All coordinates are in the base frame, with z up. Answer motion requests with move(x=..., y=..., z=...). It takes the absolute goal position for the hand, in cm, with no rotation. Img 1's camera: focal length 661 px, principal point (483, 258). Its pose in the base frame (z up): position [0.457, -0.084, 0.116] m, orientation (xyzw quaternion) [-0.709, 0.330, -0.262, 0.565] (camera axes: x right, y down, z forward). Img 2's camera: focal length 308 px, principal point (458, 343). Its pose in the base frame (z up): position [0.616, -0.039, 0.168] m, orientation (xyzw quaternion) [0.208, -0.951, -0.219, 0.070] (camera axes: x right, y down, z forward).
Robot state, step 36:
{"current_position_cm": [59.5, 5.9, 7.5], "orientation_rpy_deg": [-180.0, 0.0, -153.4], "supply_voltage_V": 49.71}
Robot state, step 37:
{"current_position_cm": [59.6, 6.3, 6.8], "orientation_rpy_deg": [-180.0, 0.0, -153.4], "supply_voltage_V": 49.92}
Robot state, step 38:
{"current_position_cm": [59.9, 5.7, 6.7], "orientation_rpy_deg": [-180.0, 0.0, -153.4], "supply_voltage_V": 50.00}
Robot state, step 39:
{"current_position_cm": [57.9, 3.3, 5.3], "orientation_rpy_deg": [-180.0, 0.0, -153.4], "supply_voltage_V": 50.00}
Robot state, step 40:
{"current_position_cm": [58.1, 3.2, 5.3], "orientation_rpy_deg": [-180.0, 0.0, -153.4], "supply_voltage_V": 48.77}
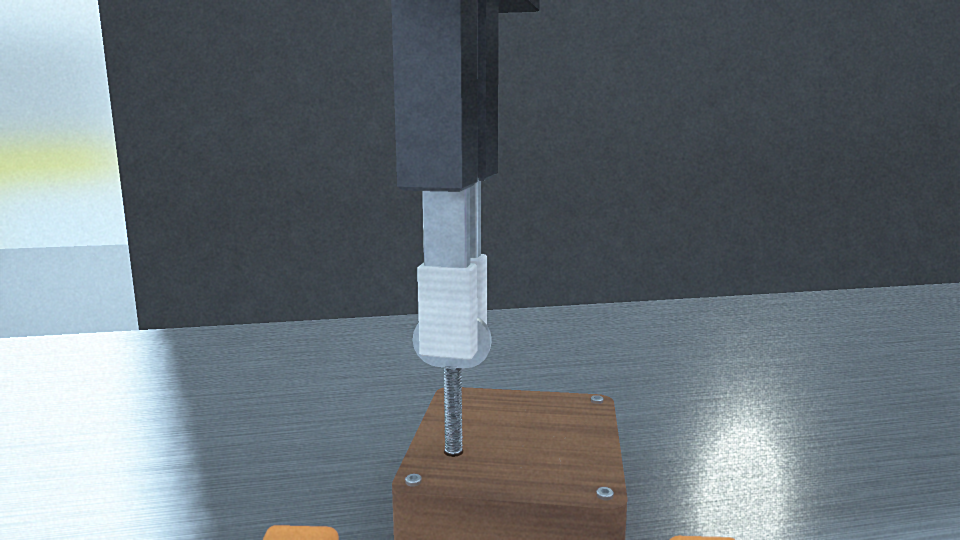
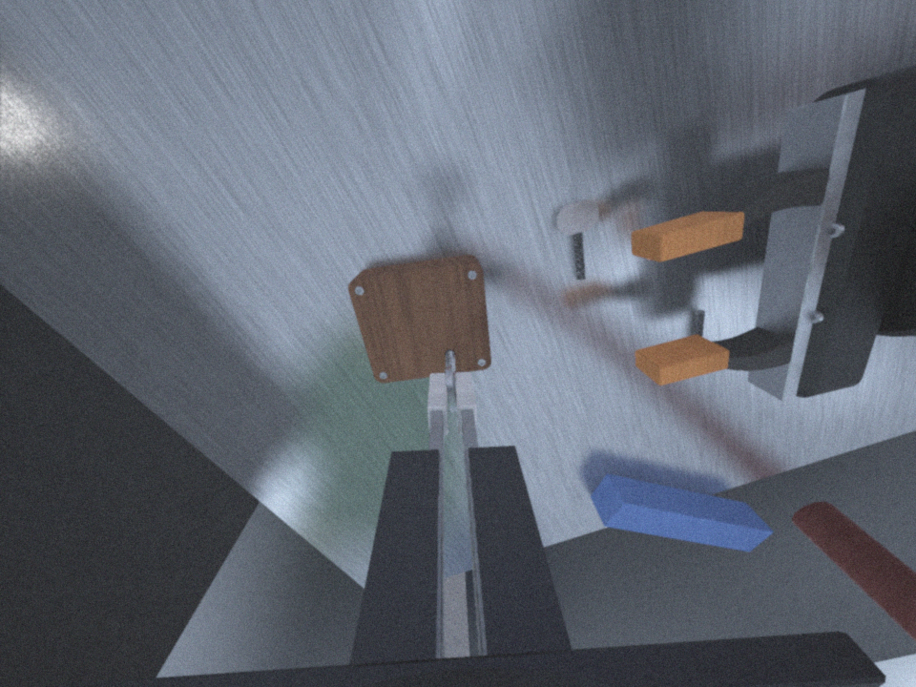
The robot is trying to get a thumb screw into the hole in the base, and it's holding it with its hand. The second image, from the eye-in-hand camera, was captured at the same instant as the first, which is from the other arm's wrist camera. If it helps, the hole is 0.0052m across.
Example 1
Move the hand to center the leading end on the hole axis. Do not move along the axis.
move(x=58.1, y=3.2, z=5.3)
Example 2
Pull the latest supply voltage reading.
48.77 V
